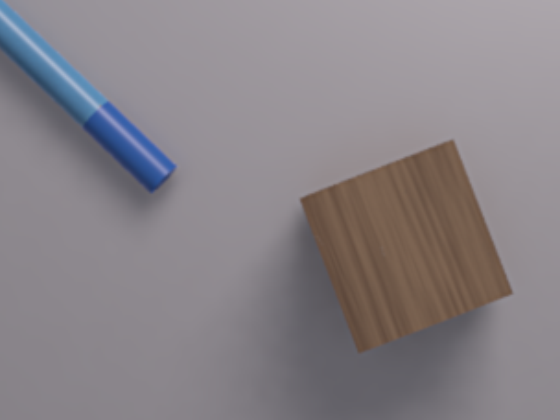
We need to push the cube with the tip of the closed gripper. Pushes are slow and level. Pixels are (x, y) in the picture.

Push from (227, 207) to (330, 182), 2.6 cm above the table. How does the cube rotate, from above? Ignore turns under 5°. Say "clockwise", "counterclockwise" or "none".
clockwise
